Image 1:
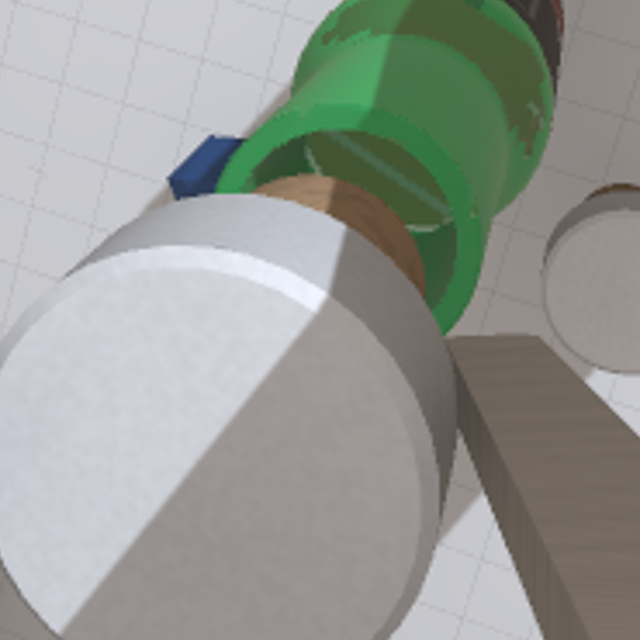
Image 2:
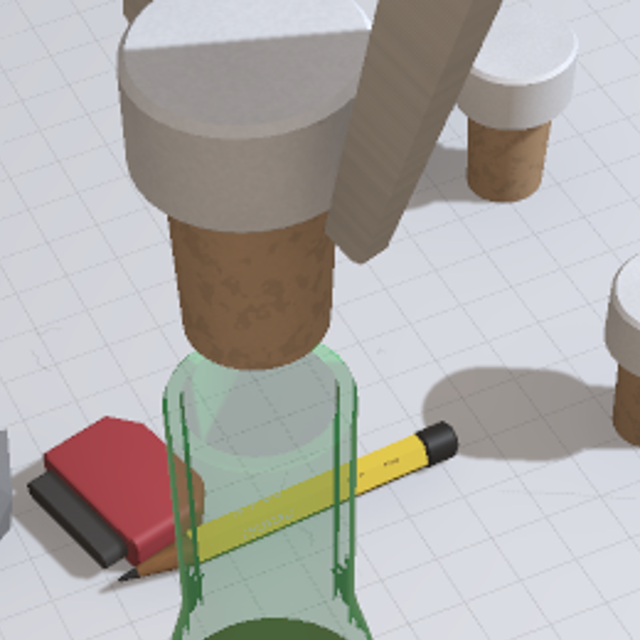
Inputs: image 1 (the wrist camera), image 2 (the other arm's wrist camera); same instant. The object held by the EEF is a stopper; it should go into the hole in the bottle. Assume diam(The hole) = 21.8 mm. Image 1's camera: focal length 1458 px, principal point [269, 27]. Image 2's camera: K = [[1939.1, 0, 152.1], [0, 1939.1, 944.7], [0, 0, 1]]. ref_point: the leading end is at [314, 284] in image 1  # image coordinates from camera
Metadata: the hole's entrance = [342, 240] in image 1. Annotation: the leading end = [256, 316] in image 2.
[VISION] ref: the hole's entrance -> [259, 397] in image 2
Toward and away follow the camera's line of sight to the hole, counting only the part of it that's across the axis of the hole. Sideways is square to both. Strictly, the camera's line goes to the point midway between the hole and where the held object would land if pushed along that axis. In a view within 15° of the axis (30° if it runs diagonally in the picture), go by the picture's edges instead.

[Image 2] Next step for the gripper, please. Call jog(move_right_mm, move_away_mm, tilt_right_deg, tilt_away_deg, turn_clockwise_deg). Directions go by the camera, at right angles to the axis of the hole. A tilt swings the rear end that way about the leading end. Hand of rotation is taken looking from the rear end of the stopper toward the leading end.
jog(-0.1, -0.2, 0, 0, 0)
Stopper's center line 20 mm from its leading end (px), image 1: [263, 369]
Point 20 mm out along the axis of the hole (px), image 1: [302, 309]
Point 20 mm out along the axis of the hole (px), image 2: [254, 281]
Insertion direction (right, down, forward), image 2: [0.08, 0.49, 0.87]
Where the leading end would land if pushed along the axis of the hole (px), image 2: [259, 396]
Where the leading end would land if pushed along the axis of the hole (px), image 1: [340, 238]
